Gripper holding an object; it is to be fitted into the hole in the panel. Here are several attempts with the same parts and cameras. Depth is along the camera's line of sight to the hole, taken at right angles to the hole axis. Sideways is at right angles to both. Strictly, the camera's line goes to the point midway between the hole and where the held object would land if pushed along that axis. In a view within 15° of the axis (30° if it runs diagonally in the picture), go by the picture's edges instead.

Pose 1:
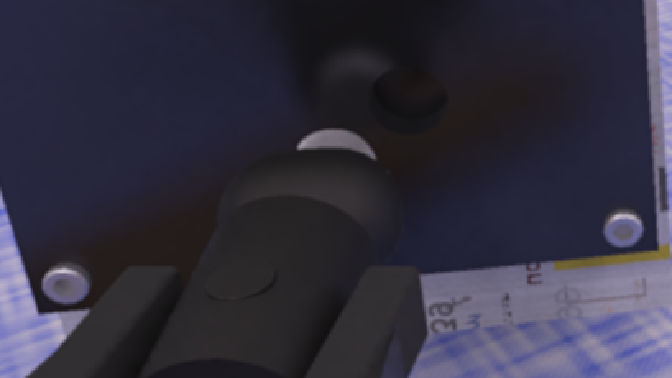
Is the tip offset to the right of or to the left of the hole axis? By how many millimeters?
left, 7 mm

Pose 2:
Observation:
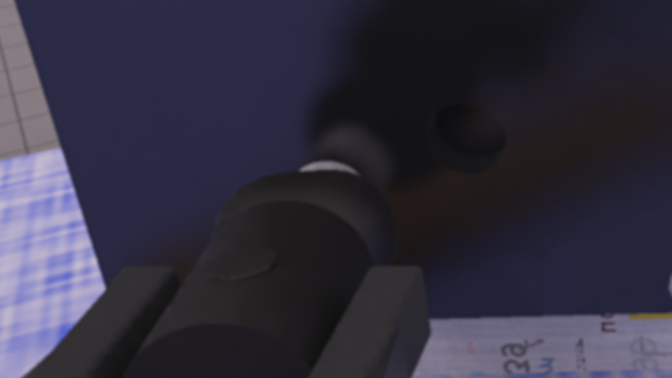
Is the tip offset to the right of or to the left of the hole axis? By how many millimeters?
left, 12 mm

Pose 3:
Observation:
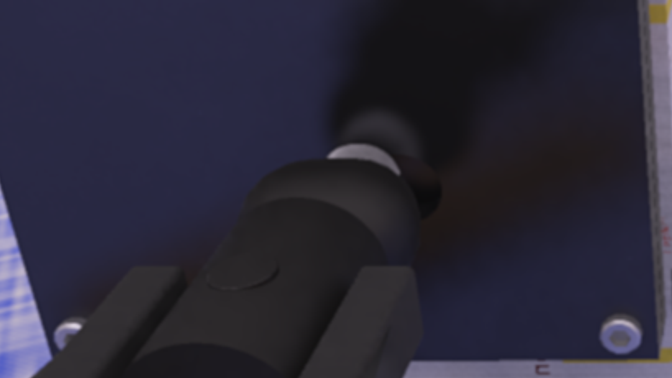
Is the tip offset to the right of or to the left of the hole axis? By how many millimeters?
left, 6 mm

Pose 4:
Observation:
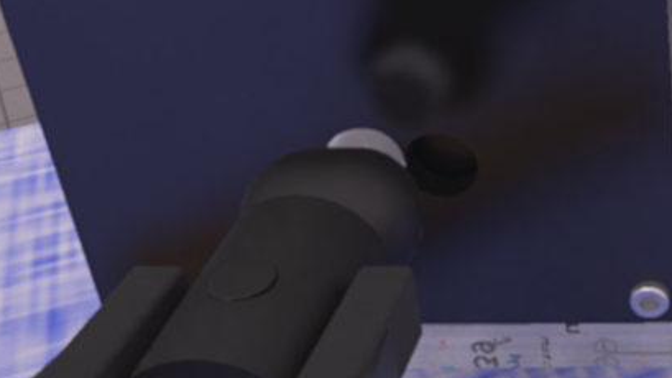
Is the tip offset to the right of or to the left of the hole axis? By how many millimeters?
left, 10 mm

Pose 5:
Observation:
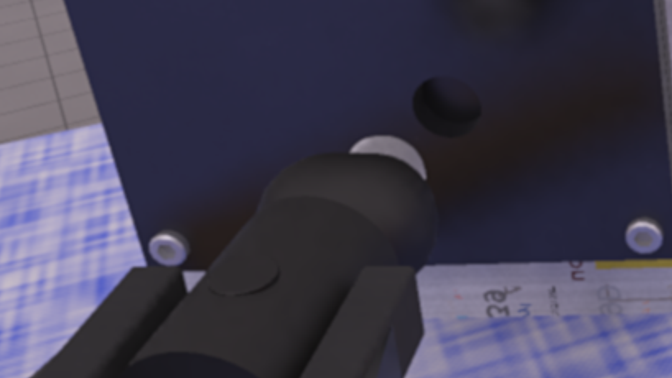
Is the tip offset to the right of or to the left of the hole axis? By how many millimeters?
left, 3 mm
